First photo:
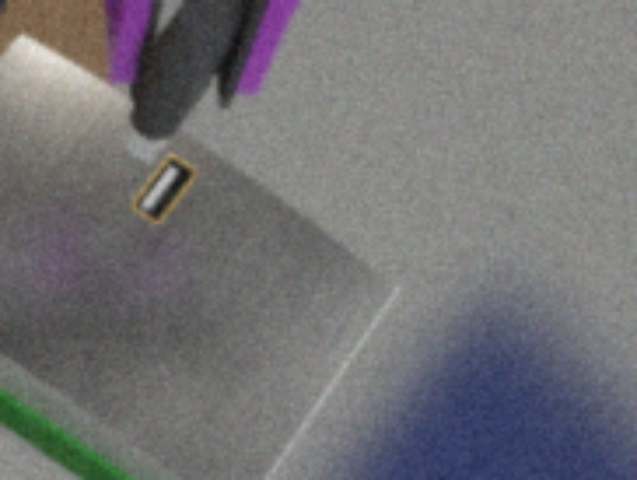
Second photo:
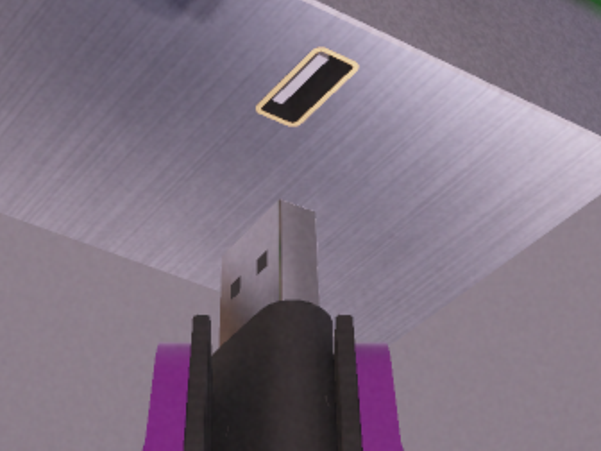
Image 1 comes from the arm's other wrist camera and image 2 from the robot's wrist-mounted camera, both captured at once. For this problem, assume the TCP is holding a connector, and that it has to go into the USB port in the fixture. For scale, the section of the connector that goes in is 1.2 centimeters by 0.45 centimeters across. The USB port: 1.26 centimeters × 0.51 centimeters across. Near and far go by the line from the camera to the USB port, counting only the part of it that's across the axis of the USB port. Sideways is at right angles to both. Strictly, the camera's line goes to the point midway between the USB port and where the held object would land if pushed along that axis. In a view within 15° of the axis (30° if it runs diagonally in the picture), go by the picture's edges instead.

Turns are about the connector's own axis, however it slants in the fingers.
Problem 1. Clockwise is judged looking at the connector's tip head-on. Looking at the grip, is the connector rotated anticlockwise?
Yes
